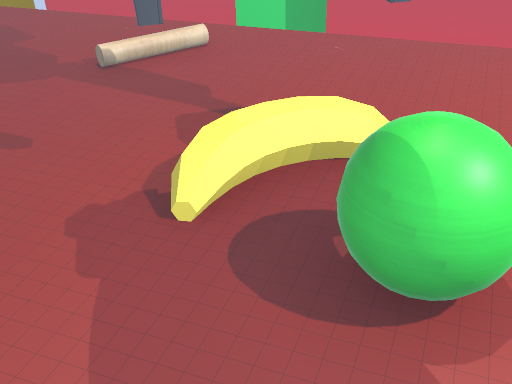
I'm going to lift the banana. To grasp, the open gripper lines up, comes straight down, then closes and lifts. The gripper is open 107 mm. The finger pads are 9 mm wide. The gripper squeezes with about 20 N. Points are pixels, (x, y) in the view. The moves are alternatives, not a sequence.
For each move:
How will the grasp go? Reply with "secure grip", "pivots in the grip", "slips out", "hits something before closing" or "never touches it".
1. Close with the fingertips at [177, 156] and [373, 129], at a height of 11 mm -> hits something before closing
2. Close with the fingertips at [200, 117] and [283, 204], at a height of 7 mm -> secure grip
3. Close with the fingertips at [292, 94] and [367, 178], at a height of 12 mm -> secure grip
